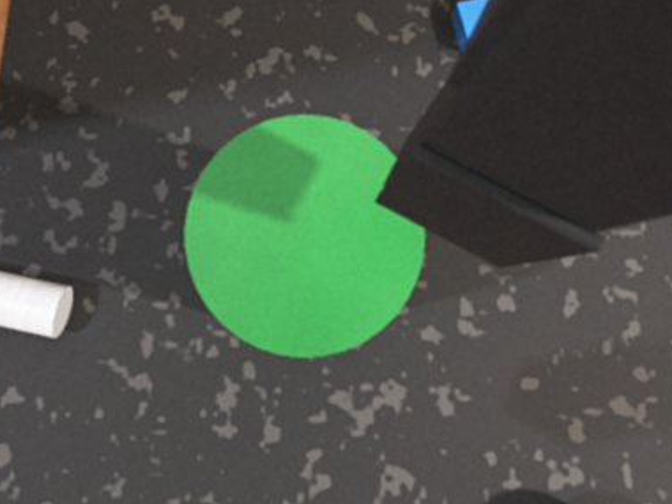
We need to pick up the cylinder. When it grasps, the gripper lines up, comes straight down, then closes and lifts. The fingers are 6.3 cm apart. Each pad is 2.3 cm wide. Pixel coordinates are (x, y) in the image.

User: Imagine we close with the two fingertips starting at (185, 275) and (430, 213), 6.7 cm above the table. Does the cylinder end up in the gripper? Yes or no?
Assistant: Yes
